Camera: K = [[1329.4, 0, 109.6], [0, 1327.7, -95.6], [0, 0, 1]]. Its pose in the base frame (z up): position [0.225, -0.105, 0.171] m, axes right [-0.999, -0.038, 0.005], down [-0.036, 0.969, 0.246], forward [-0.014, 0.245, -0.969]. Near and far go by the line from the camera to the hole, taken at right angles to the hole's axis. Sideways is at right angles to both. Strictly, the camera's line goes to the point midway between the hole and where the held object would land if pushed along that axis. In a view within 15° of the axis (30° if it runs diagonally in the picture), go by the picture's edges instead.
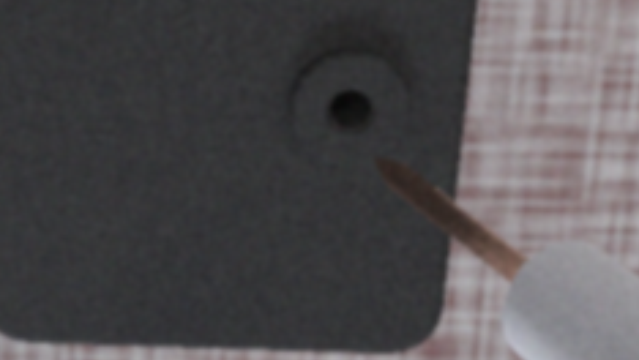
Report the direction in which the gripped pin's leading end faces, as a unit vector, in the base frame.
[0.33, 0.01, -0.94]

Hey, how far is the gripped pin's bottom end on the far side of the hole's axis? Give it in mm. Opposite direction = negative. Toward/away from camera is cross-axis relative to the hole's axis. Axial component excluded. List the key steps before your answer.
Leading end at (374, 158), hole at (351, 110)
Gap along the axis ≈ 11.4 mm
Pushed straight in, it lands at (354, 114)
Its miss has a component of 4.3 px farther from the camera
Scale that way ≈ 8.28 px/mm
Offset = 4.3 / 8.28 = 0.5 mm
So: 0.5

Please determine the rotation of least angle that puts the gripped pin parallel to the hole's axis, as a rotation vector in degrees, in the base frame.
[-1, 20, 0]

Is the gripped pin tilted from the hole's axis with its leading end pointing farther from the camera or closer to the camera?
closer
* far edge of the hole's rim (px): (359, 128)
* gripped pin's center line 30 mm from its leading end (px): (563, 305)
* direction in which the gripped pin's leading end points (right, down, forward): [-0.34, -0.23, 0.91]
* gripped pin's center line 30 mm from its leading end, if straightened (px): (447, 316)
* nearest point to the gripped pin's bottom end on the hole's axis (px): (371, 154)
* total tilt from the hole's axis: 20°
